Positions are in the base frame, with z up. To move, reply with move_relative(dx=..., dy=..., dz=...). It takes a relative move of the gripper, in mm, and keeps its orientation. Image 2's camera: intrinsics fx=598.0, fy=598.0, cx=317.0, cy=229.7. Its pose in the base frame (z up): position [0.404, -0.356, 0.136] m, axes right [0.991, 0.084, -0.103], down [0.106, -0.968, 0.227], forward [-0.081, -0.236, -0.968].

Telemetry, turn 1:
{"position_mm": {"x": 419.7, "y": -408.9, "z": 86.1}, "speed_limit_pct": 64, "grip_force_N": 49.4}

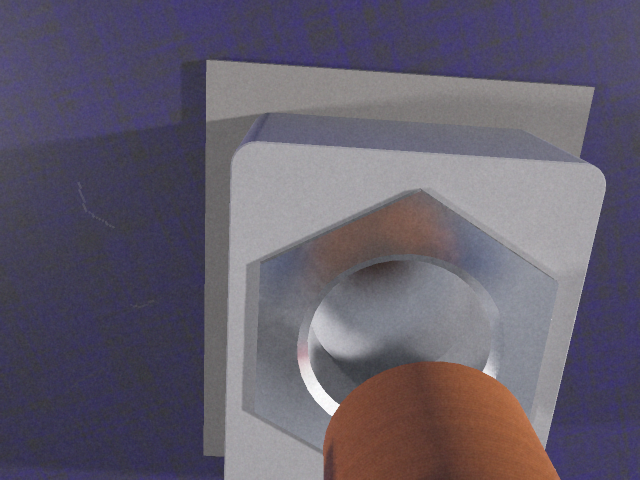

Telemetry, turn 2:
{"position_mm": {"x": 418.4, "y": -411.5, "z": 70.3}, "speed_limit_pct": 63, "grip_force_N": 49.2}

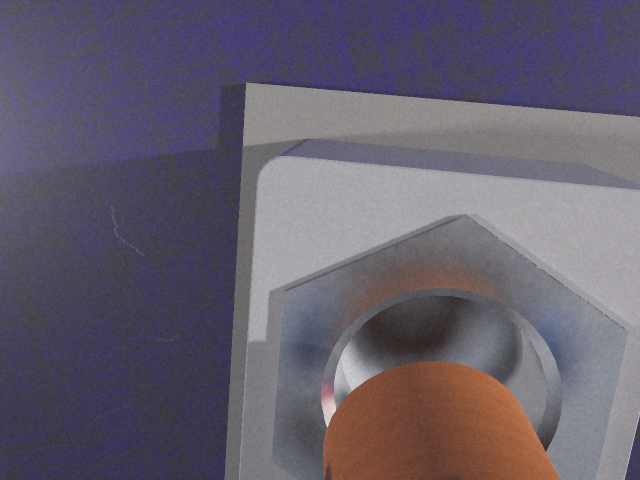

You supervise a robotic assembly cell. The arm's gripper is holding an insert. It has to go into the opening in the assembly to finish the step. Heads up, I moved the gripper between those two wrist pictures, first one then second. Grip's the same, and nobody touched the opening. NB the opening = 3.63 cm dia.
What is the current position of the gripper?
{"x": 418.4, "y": -411.5, "z": 70.3}
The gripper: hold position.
move_relative(dx=0.0, dy=0.0, dz=0.0)
